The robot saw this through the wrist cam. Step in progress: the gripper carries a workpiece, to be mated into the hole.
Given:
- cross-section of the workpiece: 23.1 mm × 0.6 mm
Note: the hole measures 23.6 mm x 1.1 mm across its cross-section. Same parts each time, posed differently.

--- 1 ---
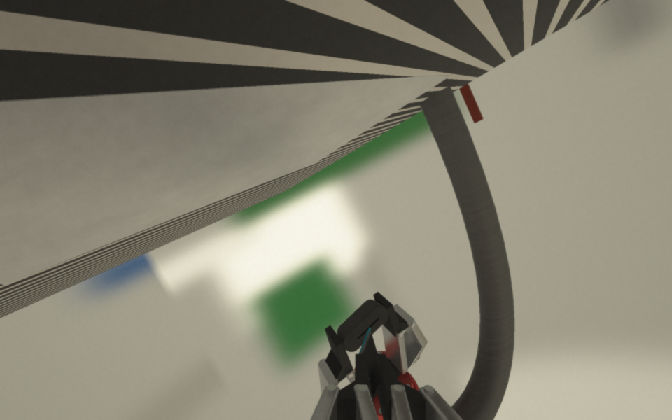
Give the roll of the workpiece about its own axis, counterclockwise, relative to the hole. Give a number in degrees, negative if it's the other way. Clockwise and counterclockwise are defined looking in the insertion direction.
28
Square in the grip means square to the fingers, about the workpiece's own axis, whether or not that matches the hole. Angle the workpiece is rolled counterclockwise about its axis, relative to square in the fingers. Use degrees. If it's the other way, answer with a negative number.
-22
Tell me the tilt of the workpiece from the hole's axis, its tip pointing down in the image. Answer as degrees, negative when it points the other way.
-8
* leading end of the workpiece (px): (364, 341)

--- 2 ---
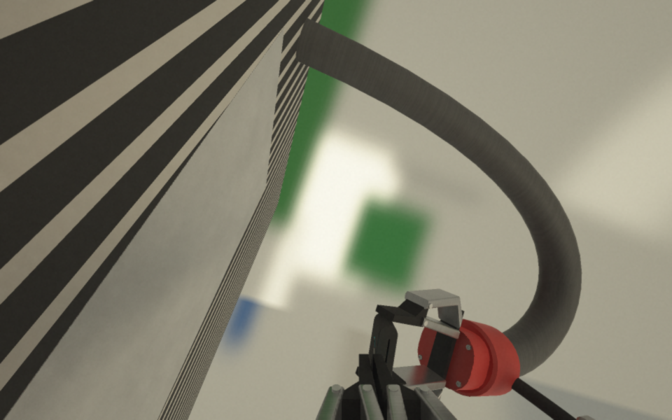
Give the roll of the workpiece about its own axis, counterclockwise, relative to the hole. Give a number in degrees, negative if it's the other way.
7
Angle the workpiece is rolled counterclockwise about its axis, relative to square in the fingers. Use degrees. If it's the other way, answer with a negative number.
-3
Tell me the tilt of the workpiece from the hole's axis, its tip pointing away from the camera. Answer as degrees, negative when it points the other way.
16
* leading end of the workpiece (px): (374, 353)

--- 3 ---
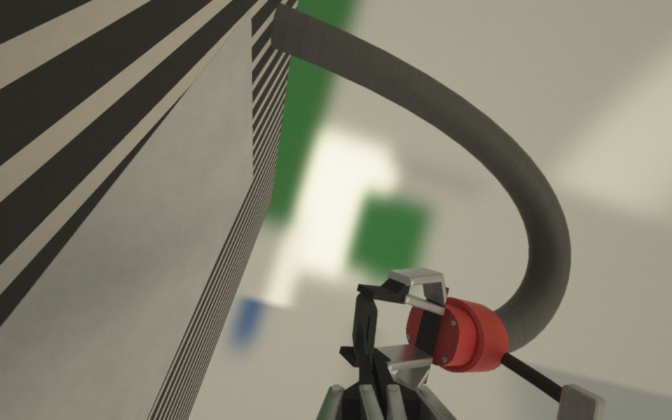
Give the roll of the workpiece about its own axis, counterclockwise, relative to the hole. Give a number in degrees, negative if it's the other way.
12
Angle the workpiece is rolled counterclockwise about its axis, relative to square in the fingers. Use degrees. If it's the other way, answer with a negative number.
6
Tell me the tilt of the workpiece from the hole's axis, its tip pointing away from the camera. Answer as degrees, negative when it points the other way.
1
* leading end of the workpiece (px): (365, 341)
